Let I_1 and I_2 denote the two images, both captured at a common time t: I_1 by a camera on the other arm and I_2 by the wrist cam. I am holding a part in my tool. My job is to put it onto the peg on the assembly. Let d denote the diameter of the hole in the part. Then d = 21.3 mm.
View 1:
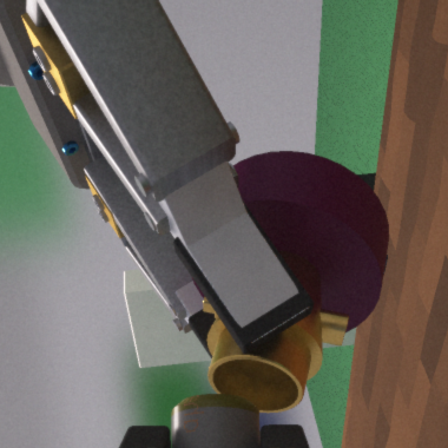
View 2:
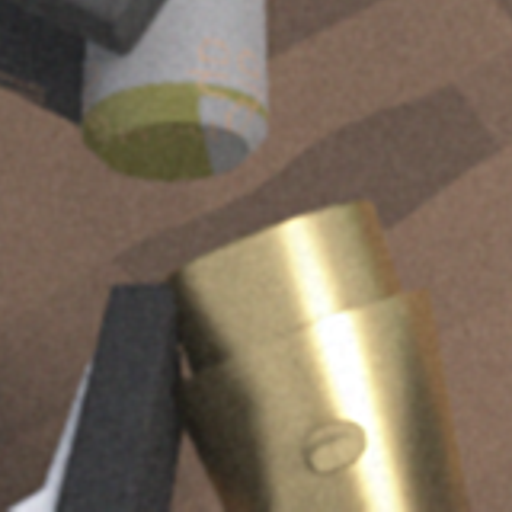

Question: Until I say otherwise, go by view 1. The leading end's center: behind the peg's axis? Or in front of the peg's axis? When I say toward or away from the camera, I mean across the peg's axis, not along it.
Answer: Behind
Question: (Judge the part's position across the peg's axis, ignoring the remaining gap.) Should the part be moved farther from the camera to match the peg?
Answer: No
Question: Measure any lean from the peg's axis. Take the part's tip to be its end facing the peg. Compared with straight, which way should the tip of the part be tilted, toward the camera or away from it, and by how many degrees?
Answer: Away from the camera, 16°
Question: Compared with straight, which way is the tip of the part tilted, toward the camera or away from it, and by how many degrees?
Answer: Toward the camera, 16°
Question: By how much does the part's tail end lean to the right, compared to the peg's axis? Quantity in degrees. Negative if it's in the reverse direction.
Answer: 13
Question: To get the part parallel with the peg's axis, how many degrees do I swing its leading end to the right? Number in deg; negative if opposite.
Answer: 13
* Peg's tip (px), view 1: [215, 403]
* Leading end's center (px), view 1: [255, 386]
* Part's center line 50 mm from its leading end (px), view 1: [292, 241]
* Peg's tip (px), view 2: [175, 152]
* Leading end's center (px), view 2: [269, 240]
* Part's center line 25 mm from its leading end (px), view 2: [345, 481]
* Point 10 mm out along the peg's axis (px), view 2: [174, 246]
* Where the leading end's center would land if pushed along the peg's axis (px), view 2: [267, 180]
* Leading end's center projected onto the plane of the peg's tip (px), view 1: [255, 413]
